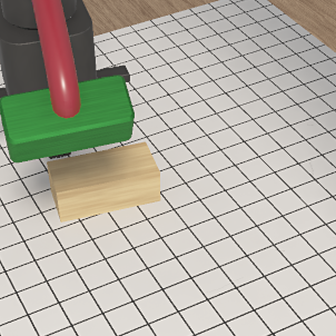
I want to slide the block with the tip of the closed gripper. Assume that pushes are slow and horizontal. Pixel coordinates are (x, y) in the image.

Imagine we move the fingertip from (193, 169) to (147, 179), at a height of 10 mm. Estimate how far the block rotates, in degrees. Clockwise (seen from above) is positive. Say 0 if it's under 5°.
0
